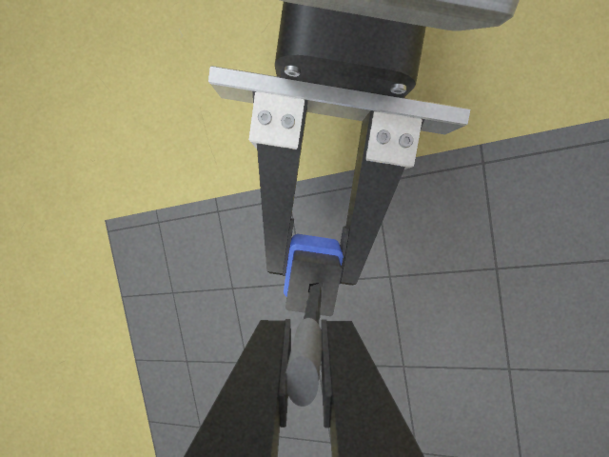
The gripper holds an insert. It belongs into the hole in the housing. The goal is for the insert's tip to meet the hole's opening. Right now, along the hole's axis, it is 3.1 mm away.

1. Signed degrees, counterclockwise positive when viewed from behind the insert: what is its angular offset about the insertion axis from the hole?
+8
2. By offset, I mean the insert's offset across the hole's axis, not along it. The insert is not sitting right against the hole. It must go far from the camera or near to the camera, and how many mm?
Far from the camera, by 1.2 mm.
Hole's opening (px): [313, 288]
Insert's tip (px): [317, 289]
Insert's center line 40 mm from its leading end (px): [303, 369]
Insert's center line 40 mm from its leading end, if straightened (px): [322, 372]
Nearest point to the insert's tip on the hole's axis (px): [313, 292]
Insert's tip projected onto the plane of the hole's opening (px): [317, 285]
